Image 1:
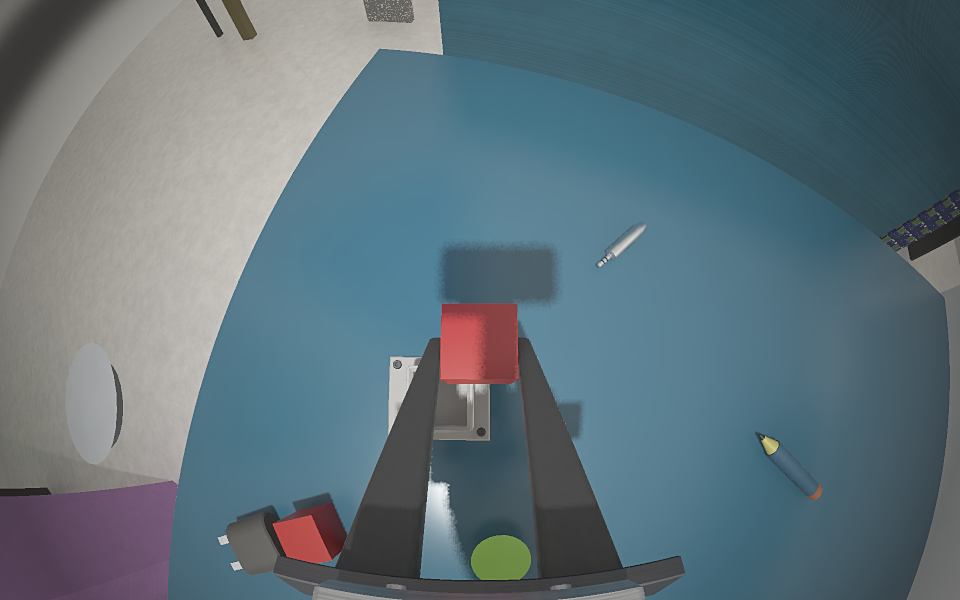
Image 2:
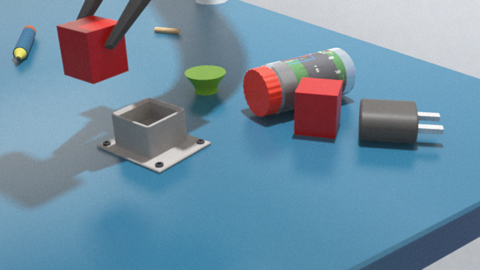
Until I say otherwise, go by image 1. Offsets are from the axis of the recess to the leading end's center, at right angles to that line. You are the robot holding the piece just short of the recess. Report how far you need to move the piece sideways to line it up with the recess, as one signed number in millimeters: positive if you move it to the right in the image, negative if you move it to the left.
-23.4 mm
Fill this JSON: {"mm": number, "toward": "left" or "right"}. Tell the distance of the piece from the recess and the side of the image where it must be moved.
{"mm": 23.4, "toward": "left"}
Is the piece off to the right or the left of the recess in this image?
The right
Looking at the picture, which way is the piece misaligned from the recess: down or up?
Up
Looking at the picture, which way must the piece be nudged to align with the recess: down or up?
Down
